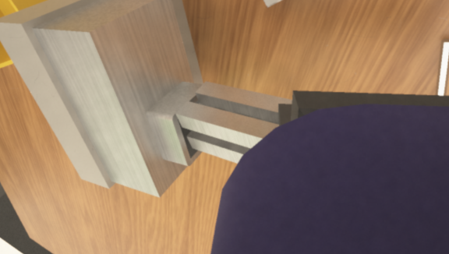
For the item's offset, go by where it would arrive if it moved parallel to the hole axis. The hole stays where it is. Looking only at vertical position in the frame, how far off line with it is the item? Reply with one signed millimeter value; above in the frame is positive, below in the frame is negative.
+4 mm

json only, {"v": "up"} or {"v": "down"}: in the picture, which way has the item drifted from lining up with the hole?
{"v": "up"}

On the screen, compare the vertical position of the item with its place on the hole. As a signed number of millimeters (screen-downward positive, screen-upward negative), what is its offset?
-4 mm

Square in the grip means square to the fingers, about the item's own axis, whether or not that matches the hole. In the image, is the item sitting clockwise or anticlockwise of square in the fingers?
anticlockwise

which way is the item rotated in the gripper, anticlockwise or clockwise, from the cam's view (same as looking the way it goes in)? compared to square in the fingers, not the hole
anticlockwise

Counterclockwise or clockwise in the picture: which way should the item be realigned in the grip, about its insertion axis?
clockwise

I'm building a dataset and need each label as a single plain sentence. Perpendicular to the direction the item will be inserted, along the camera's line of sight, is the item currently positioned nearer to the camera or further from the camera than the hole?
It is positioned nearer to the camera.

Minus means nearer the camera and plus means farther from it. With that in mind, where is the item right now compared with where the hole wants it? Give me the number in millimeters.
-4 mm

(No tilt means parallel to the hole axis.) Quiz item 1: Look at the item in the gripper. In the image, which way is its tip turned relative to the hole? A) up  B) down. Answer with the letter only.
A

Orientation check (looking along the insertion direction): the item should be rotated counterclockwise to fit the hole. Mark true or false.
False
